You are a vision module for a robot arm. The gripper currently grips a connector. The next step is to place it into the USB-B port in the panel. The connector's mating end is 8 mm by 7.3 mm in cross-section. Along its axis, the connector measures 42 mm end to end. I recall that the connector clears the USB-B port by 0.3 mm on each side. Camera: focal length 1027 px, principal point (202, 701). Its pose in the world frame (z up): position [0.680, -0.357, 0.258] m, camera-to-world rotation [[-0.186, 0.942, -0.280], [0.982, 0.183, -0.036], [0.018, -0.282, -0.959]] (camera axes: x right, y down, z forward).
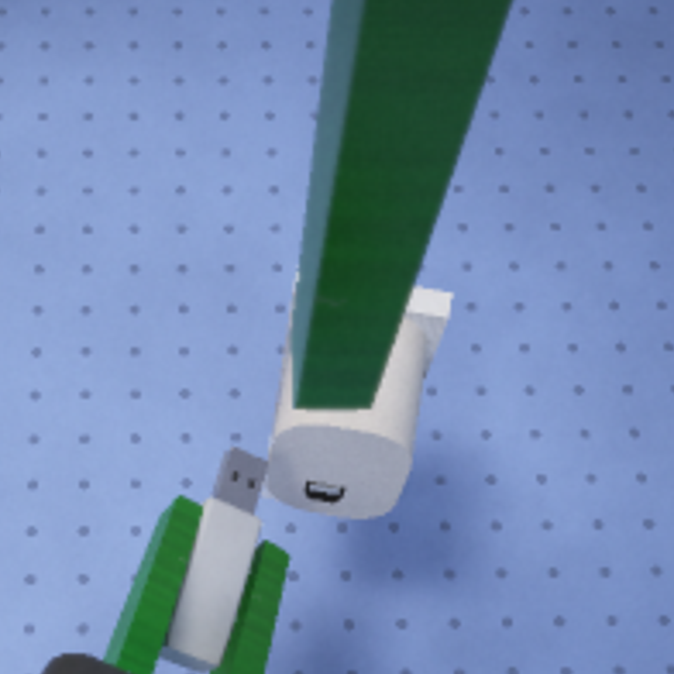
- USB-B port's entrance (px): (323, 492)
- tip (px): (243, 459)
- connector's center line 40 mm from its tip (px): (187, 650)
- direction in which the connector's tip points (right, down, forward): [0.27, -0.94, 0.21]
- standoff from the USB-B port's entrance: 0.76 cm
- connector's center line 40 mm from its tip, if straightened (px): (205, 650)
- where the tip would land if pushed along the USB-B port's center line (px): (250, 425)
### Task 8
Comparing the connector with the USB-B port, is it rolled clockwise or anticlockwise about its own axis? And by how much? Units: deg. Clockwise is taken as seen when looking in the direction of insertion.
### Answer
Can't tell exactly from this view: probably between 32 degrees clockwise and 7 degrees anticlockwise. A closer look or another angle would help.
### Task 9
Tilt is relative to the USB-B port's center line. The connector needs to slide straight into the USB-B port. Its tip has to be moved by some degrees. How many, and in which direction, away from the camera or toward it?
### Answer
4 degrees, away from the camera.
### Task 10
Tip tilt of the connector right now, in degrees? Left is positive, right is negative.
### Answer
-5°
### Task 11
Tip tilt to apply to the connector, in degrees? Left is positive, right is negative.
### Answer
+5°
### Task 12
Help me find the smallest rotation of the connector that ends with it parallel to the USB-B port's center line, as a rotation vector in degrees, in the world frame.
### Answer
[0, -4, 5]
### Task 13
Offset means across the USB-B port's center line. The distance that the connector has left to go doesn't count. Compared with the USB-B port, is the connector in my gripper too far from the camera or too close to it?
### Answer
It's too close to the camera.
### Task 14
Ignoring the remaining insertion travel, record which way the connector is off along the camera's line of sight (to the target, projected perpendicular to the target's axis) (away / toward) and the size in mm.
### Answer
Toward, 21.3 mm
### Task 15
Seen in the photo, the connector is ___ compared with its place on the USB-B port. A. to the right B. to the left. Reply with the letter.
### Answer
B
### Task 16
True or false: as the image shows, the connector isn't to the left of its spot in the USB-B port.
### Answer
False
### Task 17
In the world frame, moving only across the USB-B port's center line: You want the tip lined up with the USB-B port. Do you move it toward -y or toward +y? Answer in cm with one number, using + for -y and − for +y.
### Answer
-1.75
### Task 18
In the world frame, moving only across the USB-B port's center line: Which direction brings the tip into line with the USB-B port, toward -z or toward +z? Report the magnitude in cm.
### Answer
-z, 2.13 cm
